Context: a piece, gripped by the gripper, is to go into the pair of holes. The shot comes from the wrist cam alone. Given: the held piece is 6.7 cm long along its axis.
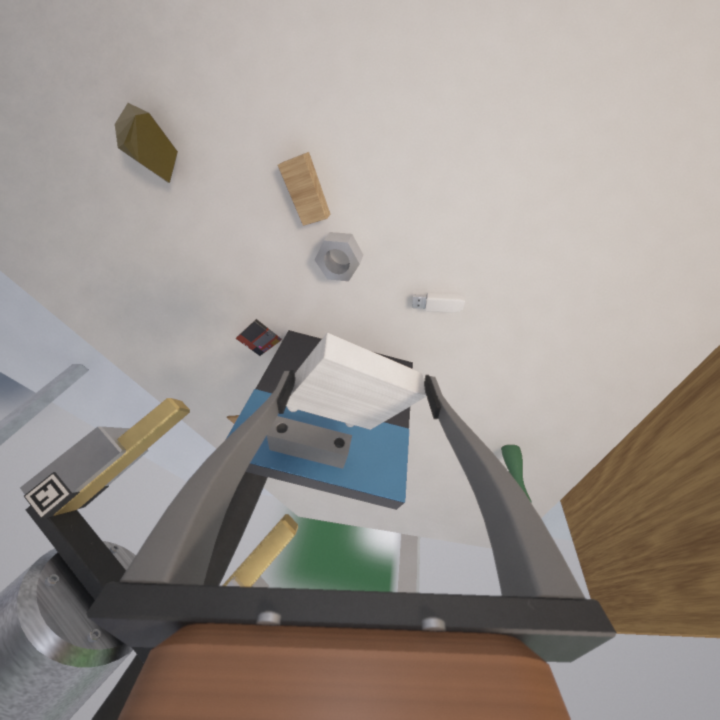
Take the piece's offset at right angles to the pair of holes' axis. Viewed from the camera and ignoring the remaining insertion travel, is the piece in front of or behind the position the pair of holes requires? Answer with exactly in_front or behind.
behind
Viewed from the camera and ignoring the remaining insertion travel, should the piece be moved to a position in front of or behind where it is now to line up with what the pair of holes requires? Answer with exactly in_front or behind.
in_front
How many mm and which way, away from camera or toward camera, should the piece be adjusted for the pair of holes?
6 mm toward the camera.
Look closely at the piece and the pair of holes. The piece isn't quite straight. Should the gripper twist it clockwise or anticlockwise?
clockwise
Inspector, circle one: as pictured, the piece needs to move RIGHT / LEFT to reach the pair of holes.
Left
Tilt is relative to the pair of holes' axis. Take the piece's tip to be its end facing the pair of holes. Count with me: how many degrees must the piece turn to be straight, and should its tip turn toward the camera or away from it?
3.9 degrees, toward the camera.
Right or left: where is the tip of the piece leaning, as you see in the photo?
left
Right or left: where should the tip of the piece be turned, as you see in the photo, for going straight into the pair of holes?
right
